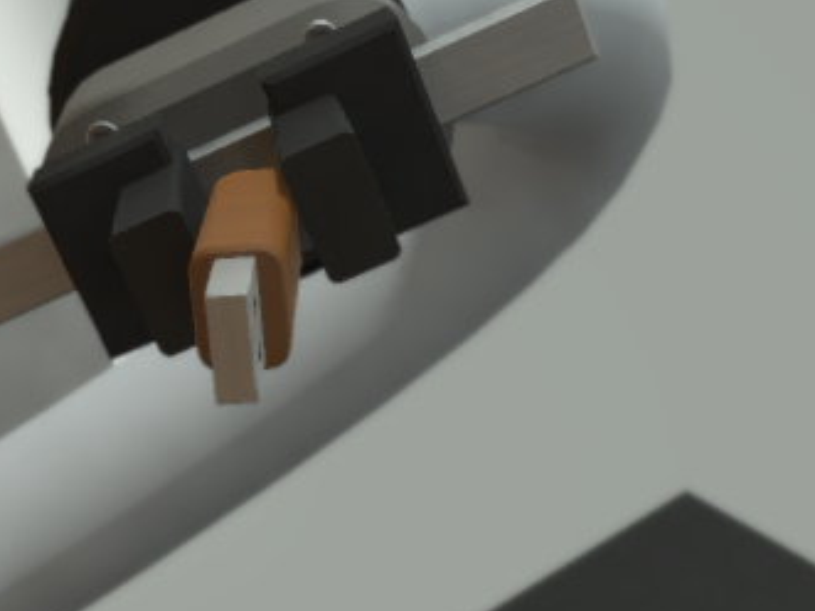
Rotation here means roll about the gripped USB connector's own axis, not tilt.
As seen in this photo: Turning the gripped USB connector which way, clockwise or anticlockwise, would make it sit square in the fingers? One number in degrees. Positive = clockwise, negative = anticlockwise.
-18.3
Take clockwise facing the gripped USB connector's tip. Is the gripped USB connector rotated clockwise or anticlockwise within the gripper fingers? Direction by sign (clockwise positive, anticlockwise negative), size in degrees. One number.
18.3
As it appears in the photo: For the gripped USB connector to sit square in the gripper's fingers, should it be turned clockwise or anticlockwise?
Anticlockwise
